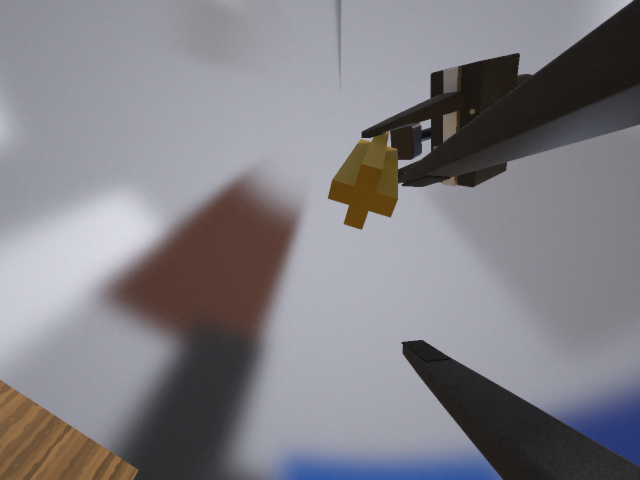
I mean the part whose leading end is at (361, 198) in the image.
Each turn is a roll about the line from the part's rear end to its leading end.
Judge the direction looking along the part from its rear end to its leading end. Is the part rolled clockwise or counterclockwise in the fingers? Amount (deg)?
counterclockwise, 23.8 deg
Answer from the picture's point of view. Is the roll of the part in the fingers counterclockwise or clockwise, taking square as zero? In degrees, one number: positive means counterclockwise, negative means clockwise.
-23.8
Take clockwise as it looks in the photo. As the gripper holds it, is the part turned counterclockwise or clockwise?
clockwise
